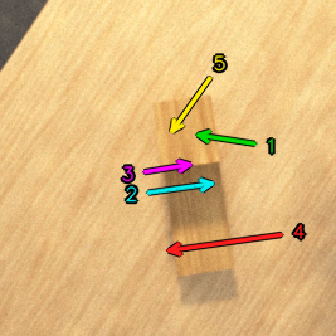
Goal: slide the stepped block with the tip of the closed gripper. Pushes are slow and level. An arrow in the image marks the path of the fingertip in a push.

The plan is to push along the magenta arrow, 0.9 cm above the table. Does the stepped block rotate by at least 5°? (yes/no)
no
